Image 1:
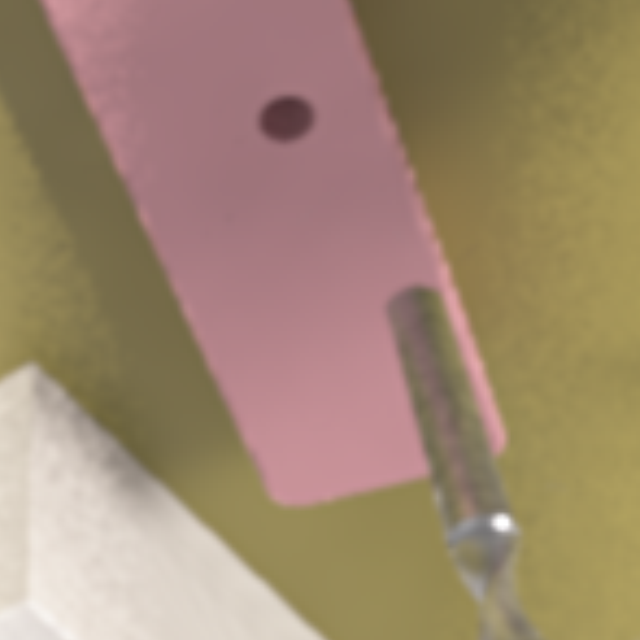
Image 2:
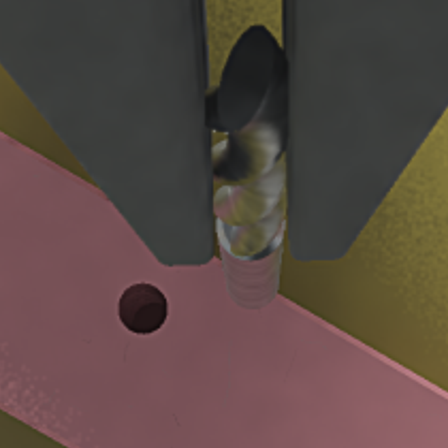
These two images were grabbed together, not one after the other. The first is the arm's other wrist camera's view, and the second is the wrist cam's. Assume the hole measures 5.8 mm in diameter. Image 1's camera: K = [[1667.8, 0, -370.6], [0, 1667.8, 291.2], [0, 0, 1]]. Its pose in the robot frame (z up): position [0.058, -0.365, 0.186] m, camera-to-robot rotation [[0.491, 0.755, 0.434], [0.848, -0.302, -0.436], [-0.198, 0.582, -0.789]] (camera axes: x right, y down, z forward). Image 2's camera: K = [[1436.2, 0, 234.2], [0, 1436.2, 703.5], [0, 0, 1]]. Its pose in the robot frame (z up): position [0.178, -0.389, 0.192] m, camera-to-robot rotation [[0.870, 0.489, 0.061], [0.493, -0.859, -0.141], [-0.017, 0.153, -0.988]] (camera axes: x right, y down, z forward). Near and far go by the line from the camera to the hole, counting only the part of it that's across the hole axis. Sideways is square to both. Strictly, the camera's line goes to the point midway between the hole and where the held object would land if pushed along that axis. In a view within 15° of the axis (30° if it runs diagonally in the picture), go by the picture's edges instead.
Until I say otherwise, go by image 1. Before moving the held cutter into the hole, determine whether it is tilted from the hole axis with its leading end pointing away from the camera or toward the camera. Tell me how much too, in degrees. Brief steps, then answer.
If it were straight, the held cutter would be seen about 37° from end-on
It's seen about 37° from end-on
Its rear end leans 37 - 37 = 0°
Final answer: 0°

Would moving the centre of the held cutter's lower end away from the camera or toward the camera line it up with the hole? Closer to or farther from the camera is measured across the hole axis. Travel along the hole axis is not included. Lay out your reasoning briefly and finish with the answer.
Leading end at (414, 304), hole at (286, 119)
Gap along the axis ≈ 22.5 mm
Pushed straight in, it lands at (378, 182)
Its miss has a component of 83.4 px away from the camera
Scale that way ≈ 7.87 px/mm
Offset = 83.4 / 7.87 = 10.6 mm
Final answer: Toward
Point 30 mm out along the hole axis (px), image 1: (323, 281)
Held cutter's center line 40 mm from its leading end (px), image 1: (502, 603)
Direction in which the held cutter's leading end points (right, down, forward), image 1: [0.20, -0.58, 0.79]
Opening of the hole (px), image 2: (142, 308)
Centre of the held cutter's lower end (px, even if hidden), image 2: (252, 283)
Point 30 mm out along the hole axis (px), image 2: (117, 271)
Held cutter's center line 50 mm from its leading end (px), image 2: (248, 179)
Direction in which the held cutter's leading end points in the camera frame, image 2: [0.02, -0.15, 0.99]
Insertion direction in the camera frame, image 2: [0.02, -0.15, 0.99]
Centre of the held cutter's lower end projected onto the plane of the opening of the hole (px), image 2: (253, 309)
